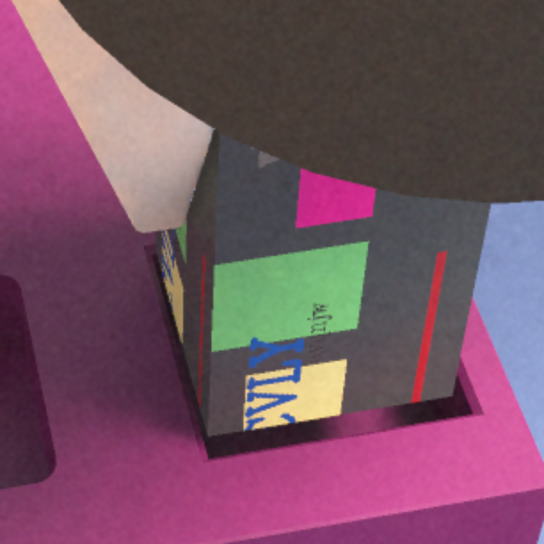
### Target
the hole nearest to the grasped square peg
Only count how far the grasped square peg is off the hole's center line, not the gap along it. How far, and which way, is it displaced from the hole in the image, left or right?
1.2 mm left
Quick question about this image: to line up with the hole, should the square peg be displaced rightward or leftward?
It should be displaced rightward.
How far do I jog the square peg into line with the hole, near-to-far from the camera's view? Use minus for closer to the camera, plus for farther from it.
+0.7 mm
